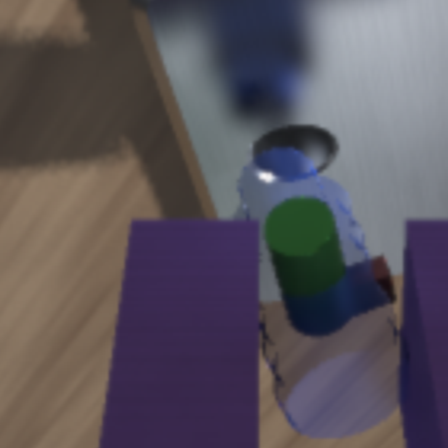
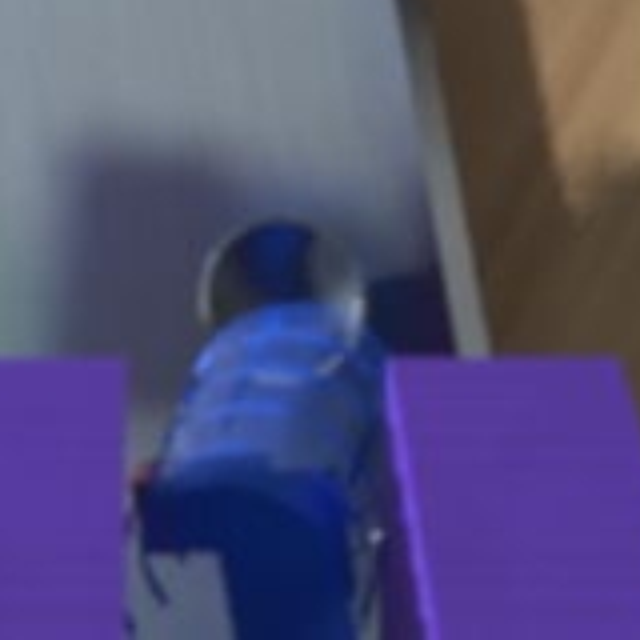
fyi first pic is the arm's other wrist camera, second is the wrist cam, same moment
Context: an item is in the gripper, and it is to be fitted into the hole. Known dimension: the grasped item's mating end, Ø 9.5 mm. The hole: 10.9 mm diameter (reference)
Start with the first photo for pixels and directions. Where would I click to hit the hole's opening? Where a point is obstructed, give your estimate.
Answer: (292, 153)

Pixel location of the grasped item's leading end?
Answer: (275, 175)

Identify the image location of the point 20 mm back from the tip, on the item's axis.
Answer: (321, 310)

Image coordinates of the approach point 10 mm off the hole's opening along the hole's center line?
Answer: (305, 222)

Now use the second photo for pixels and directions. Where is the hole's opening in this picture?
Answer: (282, 300)

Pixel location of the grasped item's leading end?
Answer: (321, 365)

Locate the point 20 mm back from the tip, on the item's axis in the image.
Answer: (268, 508)

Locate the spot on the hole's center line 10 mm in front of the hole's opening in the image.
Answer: (272, 342)

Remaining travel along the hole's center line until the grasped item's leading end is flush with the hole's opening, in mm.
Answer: 5 mm

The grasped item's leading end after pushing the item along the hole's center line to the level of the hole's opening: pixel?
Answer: (324, 343)

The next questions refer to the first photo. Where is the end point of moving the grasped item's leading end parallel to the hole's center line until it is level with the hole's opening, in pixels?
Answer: (269, 142)

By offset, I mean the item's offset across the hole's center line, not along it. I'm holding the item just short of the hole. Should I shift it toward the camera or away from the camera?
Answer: I should shift it away from the camera.

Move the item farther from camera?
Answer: Yes

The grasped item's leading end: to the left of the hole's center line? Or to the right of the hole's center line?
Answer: Left

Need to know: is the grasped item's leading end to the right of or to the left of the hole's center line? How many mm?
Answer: 3 mm left

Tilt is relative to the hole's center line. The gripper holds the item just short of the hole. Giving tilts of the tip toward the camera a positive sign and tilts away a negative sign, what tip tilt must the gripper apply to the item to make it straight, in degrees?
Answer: +7°

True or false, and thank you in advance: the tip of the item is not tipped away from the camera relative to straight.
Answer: False

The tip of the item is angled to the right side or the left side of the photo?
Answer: It is angled to the left side.

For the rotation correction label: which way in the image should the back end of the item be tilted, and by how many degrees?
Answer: Left, 7°

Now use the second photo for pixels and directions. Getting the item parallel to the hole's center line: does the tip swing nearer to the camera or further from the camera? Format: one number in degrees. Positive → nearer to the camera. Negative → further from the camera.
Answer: -9

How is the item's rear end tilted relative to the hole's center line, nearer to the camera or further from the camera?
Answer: Further
